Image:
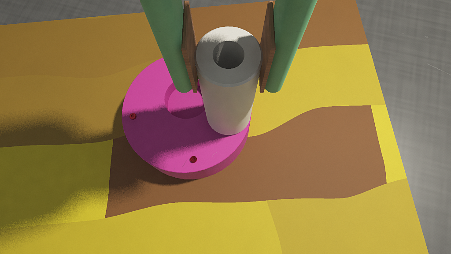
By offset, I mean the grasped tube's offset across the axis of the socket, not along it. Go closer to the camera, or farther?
Farther.

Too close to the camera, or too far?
Too close.

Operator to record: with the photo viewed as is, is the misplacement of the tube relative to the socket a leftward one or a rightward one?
Rightward
